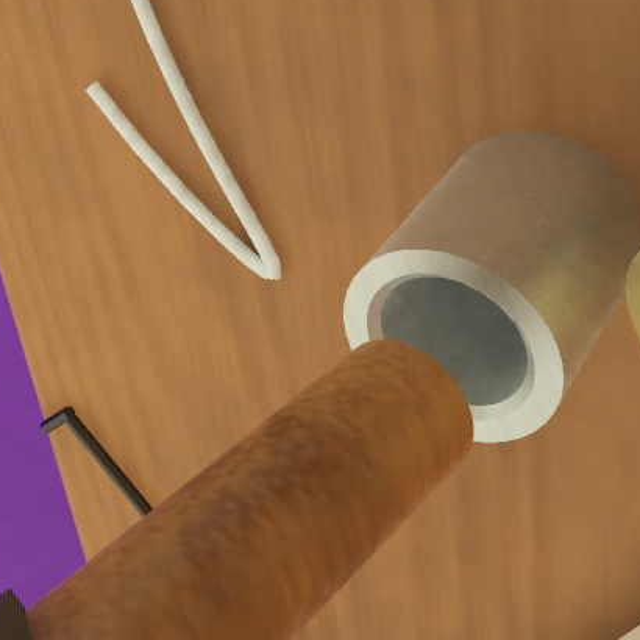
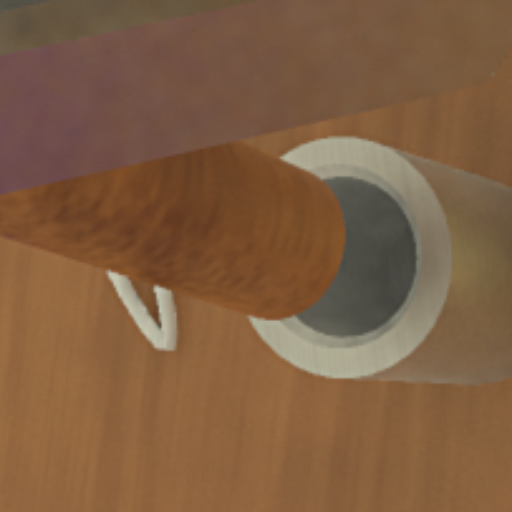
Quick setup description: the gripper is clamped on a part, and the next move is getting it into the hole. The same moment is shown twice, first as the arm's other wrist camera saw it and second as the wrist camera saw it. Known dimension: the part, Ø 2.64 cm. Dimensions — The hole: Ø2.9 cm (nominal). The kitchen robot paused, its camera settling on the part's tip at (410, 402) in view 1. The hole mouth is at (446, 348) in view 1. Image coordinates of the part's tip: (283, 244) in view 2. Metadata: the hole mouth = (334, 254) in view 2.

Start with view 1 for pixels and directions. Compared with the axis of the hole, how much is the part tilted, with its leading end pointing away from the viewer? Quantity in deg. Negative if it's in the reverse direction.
+4
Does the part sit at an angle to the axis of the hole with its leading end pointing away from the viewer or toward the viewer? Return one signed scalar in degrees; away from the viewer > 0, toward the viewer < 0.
+4
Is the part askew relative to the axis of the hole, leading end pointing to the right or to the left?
right
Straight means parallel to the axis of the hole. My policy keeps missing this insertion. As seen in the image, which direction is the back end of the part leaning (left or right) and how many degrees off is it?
Left, 8 degrees
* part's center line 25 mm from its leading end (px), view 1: (331, 473)
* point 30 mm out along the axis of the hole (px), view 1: (375, 446)
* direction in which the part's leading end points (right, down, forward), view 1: [0.68, -0.34, 0.65]
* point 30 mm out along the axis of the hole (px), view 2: (237, 236)
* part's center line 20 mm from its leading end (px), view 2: (207, 215)
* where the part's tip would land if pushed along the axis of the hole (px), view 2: (336, 254)
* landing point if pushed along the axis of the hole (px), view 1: (449, 348)
